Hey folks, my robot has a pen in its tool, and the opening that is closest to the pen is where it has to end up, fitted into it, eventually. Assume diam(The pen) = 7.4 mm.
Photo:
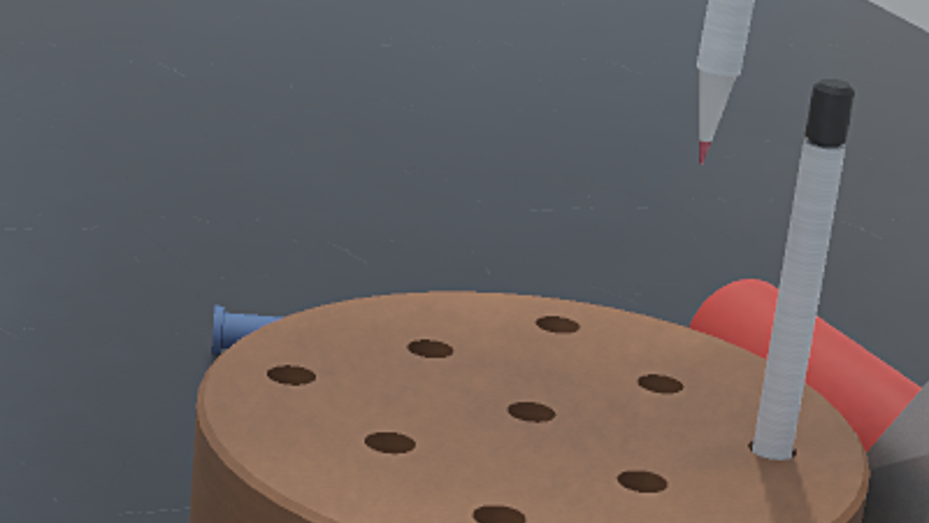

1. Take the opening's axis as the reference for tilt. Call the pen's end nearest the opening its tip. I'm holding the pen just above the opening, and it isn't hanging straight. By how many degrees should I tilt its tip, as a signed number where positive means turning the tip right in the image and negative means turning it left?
2°
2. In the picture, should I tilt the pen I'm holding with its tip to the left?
No
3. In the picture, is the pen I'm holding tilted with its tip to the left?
Yes
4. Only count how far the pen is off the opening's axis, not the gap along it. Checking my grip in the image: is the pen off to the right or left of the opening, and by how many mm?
Right, 1.9 mm
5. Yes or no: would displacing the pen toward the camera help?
Yes
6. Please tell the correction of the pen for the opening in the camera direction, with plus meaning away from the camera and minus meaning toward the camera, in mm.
-2.9 mm
